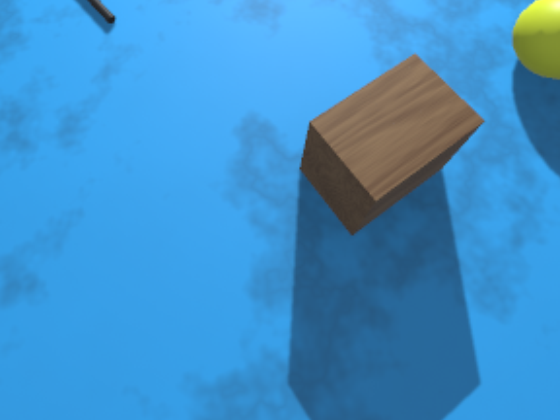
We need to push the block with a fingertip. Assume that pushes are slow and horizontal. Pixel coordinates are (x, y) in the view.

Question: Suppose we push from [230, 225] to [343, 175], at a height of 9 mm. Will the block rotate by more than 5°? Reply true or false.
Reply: false

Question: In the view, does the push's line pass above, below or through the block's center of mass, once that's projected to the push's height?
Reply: Through it

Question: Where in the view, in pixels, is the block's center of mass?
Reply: [382, 147]

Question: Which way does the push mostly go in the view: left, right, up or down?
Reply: right
